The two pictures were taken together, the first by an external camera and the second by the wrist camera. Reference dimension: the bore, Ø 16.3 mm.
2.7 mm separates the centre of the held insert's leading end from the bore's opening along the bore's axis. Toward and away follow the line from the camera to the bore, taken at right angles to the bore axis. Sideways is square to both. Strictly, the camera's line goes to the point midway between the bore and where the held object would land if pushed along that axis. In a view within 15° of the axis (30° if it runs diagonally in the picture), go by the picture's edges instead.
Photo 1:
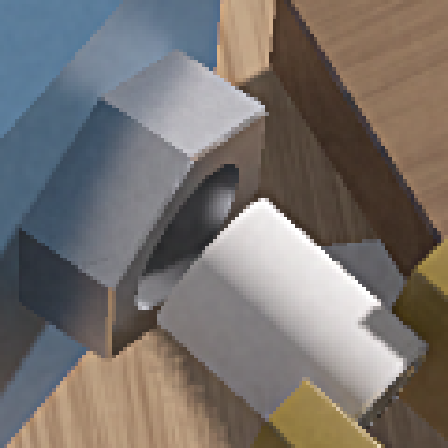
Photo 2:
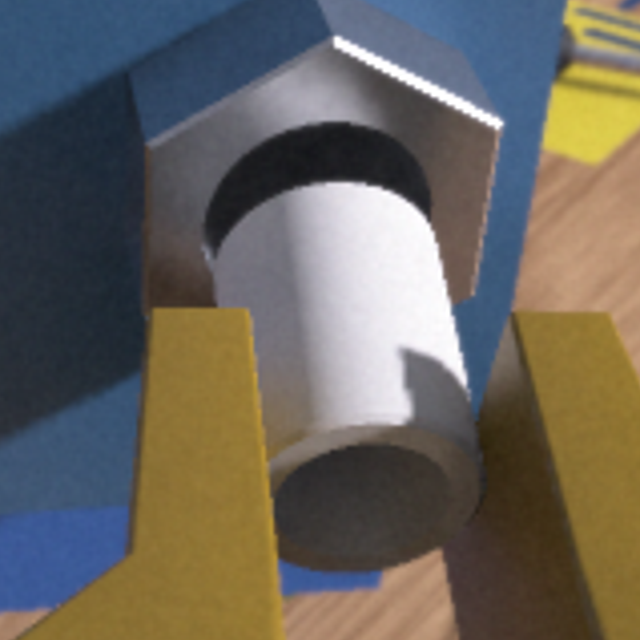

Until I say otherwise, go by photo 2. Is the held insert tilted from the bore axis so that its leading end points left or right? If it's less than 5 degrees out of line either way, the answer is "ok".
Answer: Right
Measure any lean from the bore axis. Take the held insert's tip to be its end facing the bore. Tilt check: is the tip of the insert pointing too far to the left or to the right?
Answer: right
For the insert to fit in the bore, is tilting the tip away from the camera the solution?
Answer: Yes
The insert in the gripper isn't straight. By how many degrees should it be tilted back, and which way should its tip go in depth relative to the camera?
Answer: 8°, tip away from the camera
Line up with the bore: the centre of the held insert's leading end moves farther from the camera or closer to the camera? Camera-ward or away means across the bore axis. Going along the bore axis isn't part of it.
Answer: Closer
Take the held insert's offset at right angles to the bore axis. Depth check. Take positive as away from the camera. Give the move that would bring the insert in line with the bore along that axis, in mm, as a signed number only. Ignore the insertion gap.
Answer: -1.8
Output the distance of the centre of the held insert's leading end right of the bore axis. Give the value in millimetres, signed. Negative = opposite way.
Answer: -0.5
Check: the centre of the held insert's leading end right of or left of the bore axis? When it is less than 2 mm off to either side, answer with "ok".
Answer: ok
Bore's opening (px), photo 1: [188, 237]
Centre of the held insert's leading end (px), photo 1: [210, 261]
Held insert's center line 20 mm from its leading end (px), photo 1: [365, 399]
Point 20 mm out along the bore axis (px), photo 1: [357, 350]
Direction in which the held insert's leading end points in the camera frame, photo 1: [-0.73, -0.67, 0.08]
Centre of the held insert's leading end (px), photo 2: [324, 268]
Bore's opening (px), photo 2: [317, 225]
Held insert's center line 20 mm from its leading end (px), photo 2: [358, 485]
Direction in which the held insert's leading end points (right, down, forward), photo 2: [0.02, -0.76, 0.65]
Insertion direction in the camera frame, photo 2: [-0.05, -0.63, 0.77]
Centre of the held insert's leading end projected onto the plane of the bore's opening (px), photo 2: [317, 247]
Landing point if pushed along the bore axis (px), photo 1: [188, 245]
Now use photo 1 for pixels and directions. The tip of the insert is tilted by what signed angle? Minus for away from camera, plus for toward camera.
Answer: +7°
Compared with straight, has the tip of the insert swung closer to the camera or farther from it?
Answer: closer
